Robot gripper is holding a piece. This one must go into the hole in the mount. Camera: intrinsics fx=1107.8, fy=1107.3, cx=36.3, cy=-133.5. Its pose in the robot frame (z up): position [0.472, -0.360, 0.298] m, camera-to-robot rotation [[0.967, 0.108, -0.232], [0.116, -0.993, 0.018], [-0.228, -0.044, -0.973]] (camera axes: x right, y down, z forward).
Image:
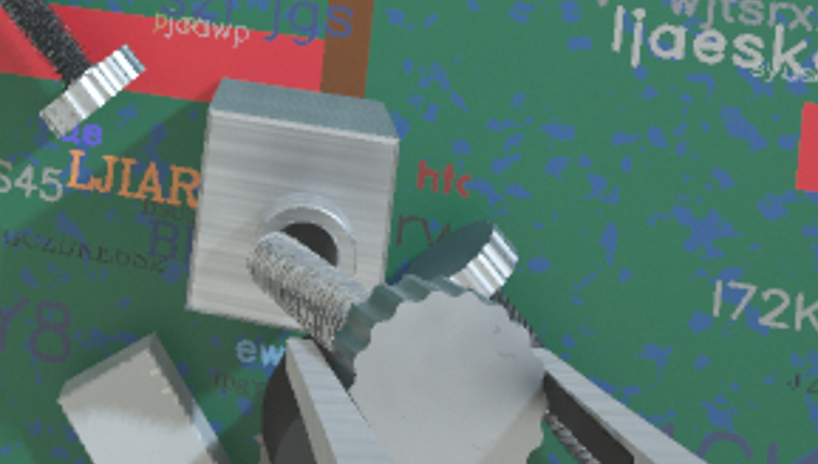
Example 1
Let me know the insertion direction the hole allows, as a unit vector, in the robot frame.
[0.00, 0.00, -1.00]
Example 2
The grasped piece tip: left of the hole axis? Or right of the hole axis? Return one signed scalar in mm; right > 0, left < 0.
-5.7
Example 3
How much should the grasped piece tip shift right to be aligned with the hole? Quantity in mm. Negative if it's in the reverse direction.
+5.7
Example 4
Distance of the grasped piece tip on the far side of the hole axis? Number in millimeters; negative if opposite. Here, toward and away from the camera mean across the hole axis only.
-1.5
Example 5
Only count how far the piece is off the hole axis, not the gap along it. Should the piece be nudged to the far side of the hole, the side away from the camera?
Yes
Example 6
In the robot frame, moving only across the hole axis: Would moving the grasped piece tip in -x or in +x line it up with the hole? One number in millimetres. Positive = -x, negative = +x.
-5.8
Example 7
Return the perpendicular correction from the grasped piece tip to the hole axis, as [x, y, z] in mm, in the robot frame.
[5.8, -0.9, 0.0]
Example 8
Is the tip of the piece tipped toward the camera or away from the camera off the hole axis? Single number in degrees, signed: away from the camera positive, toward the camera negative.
+3
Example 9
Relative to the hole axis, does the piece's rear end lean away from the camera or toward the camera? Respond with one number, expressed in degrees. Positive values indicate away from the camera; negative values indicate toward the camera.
-3
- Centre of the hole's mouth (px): [305, 255]
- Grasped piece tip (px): [275, 262]
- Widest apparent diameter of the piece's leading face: 60 px
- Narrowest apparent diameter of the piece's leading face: 56 px
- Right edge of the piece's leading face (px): [303, 262]
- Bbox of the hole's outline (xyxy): [272, 222, 338, 288]
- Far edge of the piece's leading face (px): [275, 292]
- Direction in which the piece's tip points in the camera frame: [-0.12, 0.08, 0.99]
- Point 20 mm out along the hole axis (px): [306, 287]
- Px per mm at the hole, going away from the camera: 4.9
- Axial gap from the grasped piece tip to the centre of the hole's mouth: 11.5 mm
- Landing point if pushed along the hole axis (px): [276, 245]
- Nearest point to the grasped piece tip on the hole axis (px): [305, 272]
